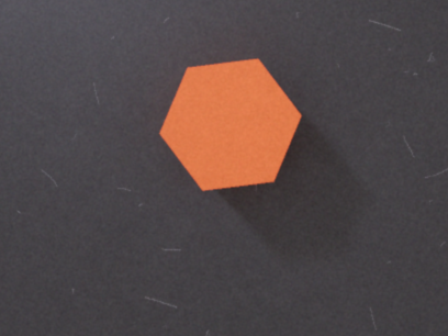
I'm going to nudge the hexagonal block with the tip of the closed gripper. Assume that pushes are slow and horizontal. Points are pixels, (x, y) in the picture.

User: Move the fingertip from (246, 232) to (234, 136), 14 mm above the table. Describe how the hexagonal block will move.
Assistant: It slides along with almost no turn.
